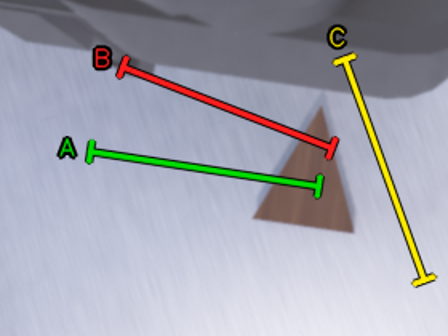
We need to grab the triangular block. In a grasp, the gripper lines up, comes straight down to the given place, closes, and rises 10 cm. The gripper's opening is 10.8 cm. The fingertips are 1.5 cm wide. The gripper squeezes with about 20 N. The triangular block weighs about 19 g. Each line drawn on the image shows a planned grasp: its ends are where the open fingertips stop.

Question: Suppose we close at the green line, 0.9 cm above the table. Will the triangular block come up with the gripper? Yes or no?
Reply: No
